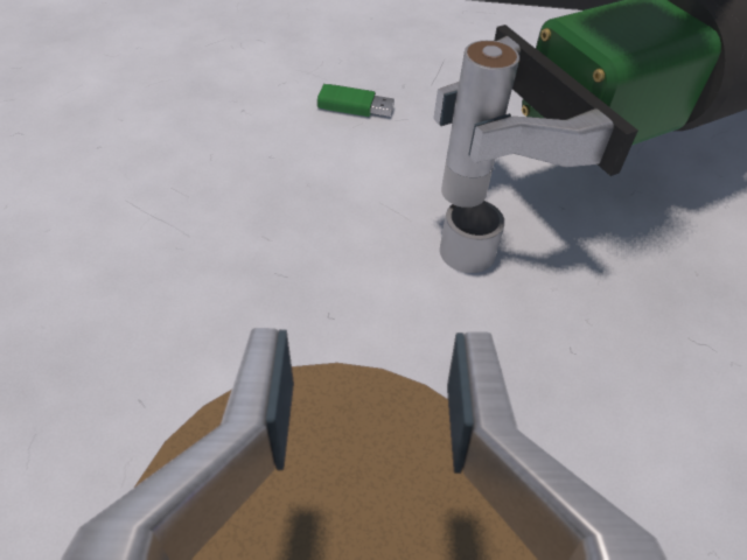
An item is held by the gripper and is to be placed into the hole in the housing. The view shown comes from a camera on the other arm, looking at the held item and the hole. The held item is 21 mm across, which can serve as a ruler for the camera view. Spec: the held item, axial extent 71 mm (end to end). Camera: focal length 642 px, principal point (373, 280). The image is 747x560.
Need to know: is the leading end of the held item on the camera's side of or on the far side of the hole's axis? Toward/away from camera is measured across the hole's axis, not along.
far side
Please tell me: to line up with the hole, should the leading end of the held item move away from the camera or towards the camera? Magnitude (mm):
12.6 mm towards
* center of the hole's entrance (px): (475, 218)
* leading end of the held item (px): (463, 192)
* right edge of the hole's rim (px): (499, 222)
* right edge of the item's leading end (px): (486, 196)
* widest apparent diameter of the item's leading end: 46 px
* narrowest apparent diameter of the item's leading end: 30 px
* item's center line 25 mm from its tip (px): (472, 148)
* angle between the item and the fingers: 90°
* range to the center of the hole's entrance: 29.4 cm
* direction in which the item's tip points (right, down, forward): [-0.05, 0.65, 0.76]
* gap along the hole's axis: 2.6 mm
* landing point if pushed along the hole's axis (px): (462, 196)
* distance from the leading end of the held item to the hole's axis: 14.8 mm
